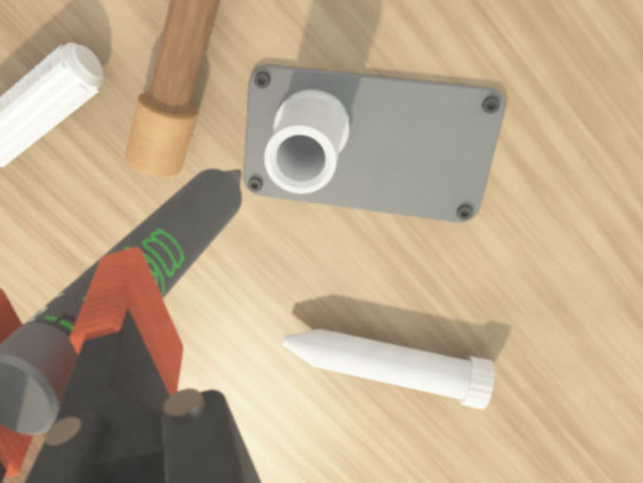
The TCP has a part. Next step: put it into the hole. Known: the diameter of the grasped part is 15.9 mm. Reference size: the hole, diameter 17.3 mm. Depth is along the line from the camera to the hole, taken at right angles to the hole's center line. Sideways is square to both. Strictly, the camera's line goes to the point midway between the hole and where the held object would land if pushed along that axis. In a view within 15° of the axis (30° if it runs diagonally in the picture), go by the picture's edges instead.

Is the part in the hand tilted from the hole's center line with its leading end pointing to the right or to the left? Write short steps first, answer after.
Leading end at [239, 171]
50 mm back along its center line: [177, 234]
If it were straight, that would be at [197, 249]
The difference has a component of 25.0 px to the left
At about 4.03 px/mm, that's 25.0 / 4.03 = 6.2 mm
Its rear end leans asin(6.2 / 50) = 7° that way, so its leading end points to the right
Answer: Right
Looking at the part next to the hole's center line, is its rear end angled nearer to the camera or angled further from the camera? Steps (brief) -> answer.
Leading end at [239, 171]
50 mm back along its center line: [177, 234]
If it were straight, that would be at [197, 249]
The difference has a component of 4.6 px nearer to the camera
At about 3.39 px/mm, that's 4.6 / 3.39 = 1.4 mm
Its rear end leans asin(1.4 / 50) = 2° that way, so its leading end points further from the camera
Answer: Nearer
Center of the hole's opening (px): [299, 160]
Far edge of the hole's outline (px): [290, 181]
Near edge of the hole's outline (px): [310, 138]
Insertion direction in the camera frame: [0.21, -0.49, 0.85]
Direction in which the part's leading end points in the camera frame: [0.31, -0.41, 0.85]
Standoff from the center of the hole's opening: 25.5 mm
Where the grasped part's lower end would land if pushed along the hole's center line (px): [254, 143]
